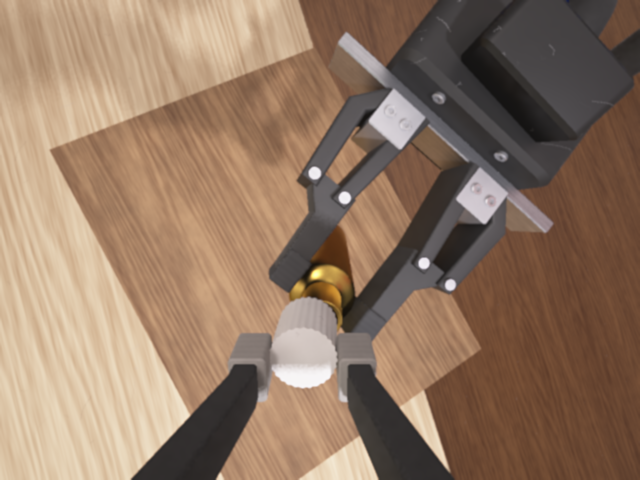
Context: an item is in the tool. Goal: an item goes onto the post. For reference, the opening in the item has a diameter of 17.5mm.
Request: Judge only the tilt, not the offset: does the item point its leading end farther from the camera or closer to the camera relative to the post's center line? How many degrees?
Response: Farther, 1.1 degrees
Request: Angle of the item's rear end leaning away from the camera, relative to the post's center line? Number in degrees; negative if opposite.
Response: -1.1
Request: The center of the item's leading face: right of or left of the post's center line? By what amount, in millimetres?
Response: Left, 4.6 mm
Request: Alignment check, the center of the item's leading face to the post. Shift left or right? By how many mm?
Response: Right, 4.6 mm
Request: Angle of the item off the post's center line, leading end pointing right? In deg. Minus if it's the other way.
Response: 0.6
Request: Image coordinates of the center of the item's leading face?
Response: (308, 323)
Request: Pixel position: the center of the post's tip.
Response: (320, 320)
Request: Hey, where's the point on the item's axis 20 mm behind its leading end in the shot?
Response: (303, 354)
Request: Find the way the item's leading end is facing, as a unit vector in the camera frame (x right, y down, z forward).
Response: [0.04, -0.26, 0.97]
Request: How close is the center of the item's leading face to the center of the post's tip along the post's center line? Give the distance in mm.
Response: 2.4 mm
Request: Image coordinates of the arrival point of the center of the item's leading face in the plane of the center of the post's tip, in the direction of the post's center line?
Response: (308, 320)
